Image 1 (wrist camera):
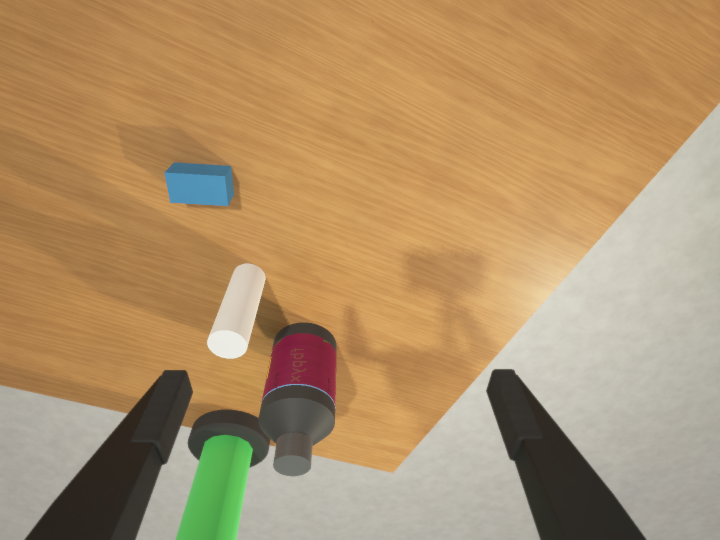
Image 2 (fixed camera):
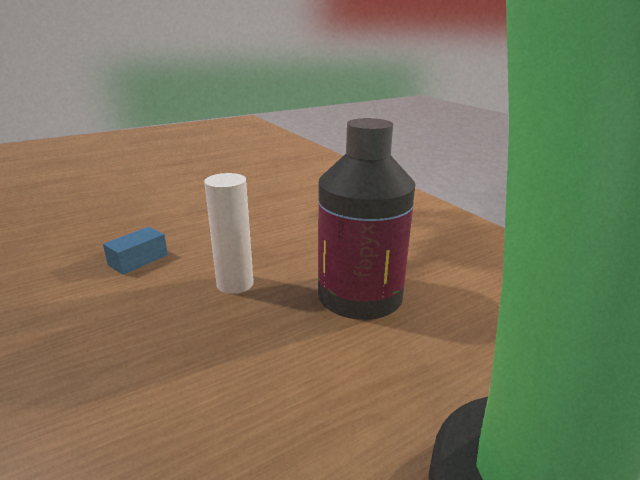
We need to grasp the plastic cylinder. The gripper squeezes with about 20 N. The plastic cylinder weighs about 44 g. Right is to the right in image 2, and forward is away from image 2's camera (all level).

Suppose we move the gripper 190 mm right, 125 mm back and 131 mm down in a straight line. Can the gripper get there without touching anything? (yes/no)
no
